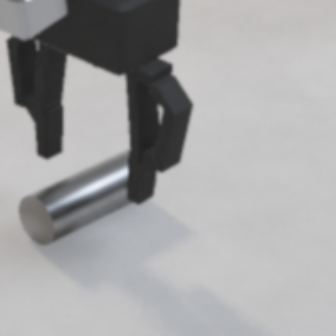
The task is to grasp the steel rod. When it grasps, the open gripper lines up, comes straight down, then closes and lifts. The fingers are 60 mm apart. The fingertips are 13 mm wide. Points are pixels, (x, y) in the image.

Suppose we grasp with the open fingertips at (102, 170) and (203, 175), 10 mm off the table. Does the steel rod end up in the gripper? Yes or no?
No
